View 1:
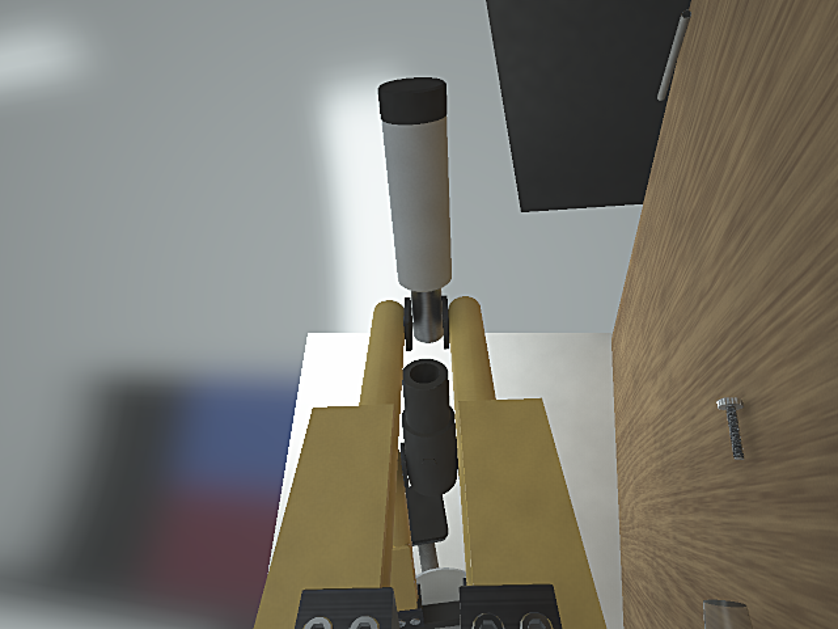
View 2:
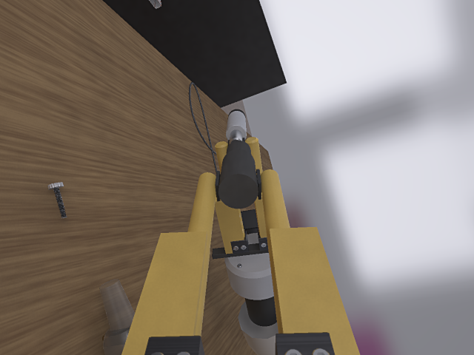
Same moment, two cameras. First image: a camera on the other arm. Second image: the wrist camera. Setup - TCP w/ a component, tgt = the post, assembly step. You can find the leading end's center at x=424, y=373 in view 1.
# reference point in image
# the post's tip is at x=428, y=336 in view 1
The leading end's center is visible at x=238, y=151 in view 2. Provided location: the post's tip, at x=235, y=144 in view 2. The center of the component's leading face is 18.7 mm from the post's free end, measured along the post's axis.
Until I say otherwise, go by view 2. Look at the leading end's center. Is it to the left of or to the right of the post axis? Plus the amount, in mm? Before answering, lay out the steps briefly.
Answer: Leading end at x=238, y=151, post at x=235, y=144
Gap along the axis ≈ 18.7 mm
Pushed straight on, it lands at x=238, y=143
Its miss has a component of 3.1 px to the right
Scale that way ≈ 1.19 px/mm
Offset = 3.1 / 1.19 = 2.6 mm
So: right, 2.6 mm
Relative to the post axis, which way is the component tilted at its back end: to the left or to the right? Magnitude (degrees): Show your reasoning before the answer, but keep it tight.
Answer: Leading end at x=238, y=151
50 mm back along its center line: x=238, y=180
If it were straight, that would be at x=238, y=180
The difference has a component of 0.0 px to the left
At about 1.6 px/mm, that's 0.0 / 1.6 = 0.0 mm
Its back end leans asin(0.0 / 50) = 0° that way
So: 0°
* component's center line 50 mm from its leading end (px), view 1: x=431, y=455
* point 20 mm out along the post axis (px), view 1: x=431, y=375
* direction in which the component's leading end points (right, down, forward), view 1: [-0.07, -0.82, -0.57]
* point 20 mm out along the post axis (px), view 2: x=235, y=153
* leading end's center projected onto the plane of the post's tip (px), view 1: x=421, y=336
